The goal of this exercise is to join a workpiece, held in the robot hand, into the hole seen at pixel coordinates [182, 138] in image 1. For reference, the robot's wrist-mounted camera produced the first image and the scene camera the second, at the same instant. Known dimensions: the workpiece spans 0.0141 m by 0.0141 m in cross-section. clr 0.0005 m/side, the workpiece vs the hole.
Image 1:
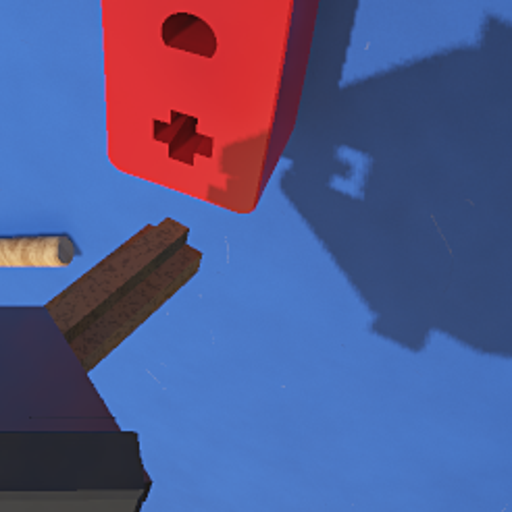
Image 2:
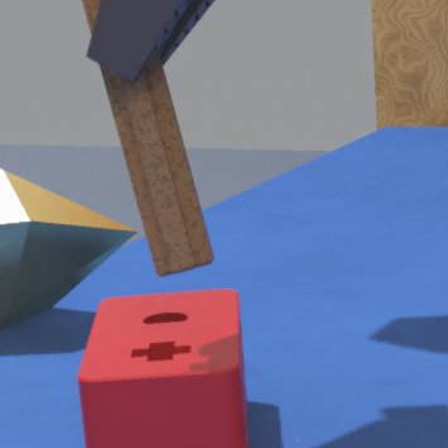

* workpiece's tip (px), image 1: [175, 245]
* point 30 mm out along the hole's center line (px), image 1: [127, 223]
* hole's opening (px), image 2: [161, 351]
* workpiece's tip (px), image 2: [186, 270]
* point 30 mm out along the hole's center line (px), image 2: [150, 235]
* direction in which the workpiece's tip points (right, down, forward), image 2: [0.26, 0.96, 0.09]
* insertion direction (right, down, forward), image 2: [0.08, 0.95, 0.31]
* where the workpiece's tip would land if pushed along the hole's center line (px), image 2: [194, 361]
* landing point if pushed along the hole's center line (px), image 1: [213, 180]
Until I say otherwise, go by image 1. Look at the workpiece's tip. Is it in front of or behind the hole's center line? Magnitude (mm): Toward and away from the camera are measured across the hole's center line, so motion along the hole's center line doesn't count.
behind, 6.5 mm
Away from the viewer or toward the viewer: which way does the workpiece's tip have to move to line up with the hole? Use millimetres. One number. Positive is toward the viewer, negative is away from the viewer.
+6.5
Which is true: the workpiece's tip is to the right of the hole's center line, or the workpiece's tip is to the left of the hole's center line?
right
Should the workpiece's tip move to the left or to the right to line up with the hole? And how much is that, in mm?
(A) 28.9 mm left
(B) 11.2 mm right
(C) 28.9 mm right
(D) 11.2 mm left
D
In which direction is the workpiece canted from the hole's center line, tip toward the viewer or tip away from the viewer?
away
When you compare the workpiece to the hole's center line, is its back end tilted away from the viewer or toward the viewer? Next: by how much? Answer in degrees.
toward, 8°
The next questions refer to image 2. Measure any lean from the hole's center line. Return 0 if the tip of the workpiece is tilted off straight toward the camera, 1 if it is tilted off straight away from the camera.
0
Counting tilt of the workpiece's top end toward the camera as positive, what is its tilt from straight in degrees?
-13°
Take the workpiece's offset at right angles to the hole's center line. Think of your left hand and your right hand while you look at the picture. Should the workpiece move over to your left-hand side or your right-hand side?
It should move over to the left-hand side.
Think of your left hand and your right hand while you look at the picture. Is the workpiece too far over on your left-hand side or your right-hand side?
It's too far over on the right-hand side.
